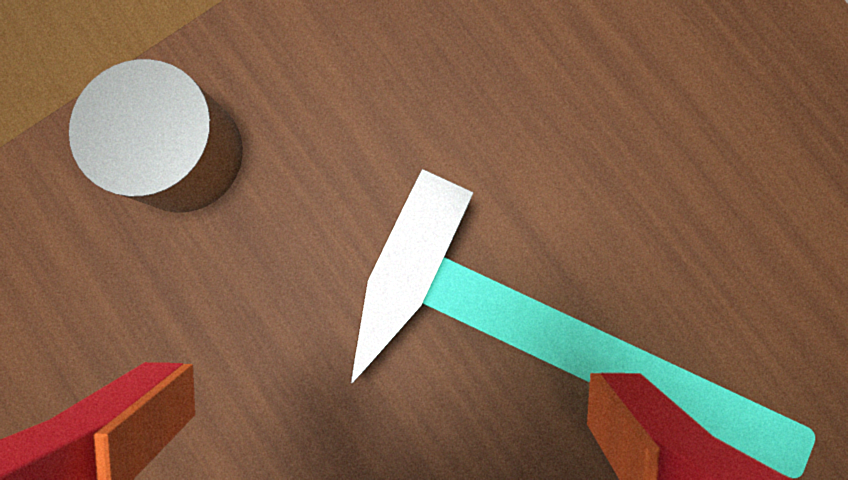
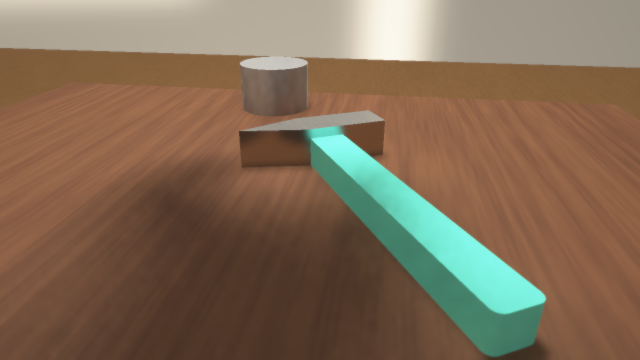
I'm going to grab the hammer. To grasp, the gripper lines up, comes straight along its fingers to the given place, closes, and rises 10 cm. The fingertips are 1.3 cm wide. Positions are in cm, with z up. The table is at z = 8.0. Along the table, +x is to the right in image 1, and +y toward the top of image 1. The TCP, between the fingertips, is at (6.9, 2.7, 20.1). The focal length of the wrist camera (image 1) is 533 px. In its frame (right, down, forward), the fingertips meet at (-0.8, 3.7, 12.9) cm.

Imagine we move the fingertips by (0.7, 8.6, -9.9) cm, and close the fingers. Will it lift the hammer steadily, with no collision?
No.

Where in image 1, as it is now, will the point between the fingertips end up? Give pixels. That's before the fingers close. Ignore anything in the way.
(424, 159)

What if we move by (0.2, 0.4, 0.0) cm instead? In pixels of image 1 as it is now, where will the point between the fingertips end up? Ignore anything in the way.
(399, 377)

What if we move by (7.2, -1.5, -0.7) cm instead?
(682, 452)

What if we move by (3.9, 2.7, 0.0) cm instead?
(549, 282)

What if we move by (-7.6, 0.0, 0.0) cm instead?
(79, 392)

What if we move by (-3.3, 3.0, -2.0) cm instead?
(283, 274)

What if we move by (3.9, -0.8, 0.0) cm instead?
(551, 430)

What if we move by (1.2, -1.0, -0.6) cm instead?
(438, 430)

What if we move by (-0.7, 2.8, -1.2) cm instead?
(369, 280)
